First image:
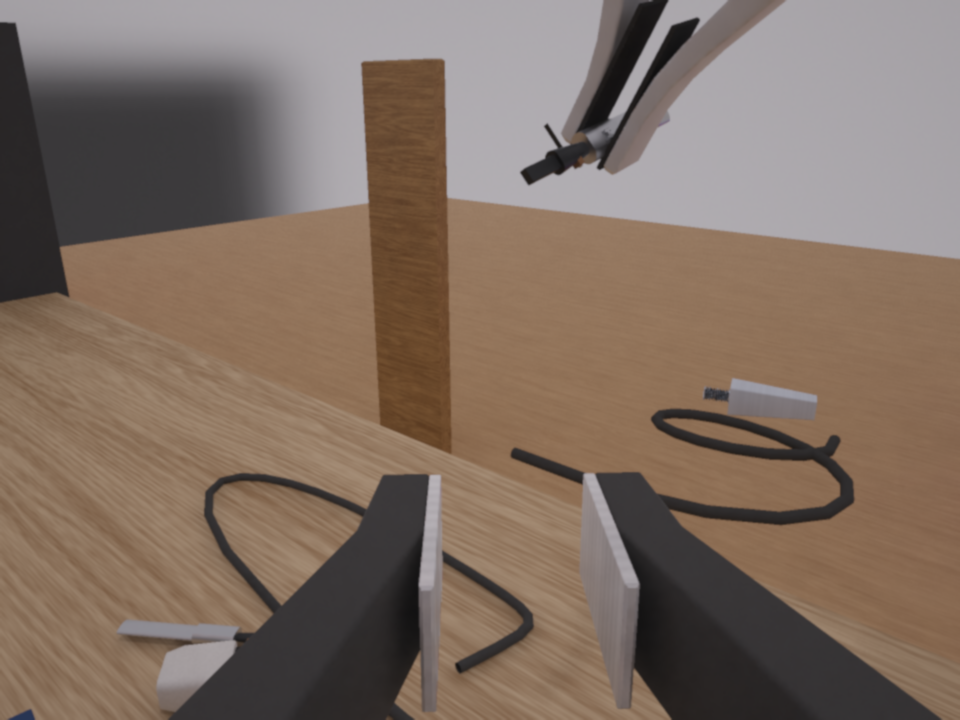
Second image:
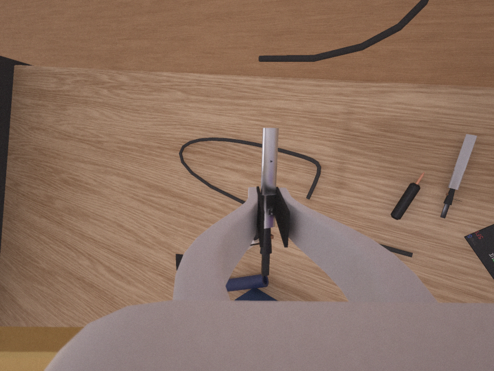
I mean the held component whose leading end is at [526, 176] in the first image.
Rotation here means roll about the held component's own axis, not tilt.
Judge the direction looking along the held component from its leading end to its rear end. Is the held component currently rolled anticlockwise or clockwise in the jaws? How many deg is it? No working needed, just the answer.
23 deg clockwise

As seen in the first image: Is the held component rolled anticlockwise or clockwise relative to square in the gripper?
clockwise

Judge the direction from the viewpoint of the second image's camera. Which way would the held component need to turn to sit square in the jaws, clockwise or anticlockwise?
clockwise

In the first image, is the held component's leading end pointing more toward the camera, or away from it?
toward

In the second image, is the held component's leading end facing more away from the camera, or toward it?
away
